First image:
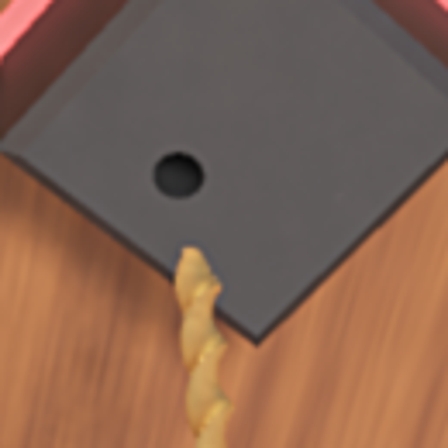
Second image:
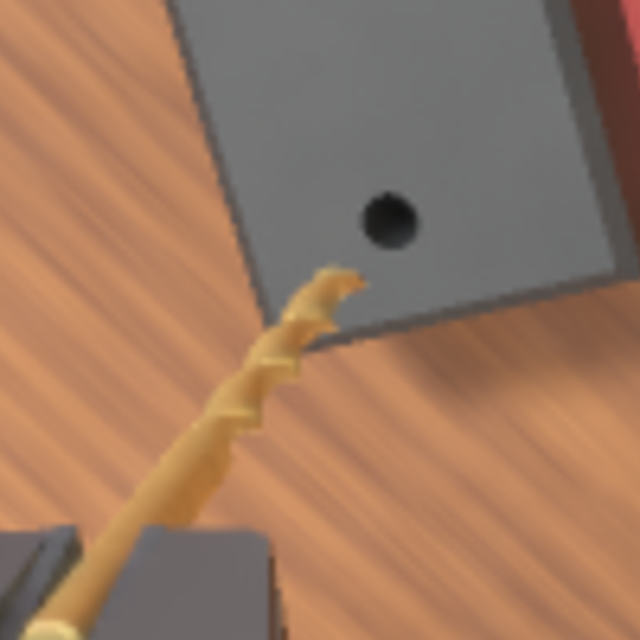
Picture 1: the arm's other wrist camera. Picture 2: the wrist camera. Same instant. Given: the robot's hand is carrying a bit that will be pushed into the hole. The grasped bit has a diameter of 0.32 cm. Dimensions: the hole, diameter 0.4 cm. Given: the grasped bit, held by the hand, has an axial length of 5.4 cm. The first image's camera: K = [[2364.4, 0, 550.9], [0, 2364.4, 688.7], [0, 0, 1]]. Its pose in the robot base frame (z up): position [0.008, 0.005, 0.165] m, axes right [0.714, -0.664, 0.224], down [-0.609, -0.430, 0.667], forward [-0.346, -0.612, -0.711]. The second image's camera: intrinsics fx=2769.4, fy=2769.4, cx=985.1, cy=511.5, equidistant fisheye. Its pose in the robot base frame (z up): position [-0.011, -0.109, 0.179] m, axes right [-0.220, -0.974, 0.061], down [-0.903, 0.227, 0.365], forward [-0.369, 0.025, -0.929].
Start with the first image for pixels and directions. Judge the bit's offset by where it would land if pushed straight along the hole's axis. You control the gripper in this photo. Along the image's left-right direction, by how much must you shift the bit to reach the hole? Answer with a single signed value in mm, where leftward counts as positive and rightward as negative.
+1 mm
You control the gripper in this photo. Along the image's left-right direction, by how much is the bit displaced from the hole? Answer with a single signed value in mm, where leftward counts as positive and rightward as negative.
-1 mm
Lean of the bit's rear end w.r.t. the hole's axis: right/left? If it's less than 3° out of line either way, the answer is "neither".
neither
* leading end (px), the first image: (197, 265)
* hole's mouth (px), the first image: (178, 175)
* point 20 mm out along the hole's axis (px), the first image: (190, 305)
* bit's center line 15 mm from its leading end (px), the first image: (207, 373)
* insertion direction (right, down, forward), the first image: [-0.16, -0.62, 0.76]
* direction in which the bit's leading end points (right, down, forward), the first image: [-0.16, -0.62, 0.76]
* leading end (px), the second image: (342, 279)
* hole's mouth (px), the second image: (390, 221)
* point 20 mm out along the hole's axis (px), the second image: (313, 318)
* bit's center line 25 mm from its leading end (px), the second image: (228, 423)
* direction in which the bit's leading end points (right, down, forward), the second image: [0.03, -0.38, 0.92]
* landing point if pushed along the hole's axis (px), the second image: (395, 212)
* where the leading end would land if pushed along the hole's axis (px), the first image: (188, 175)
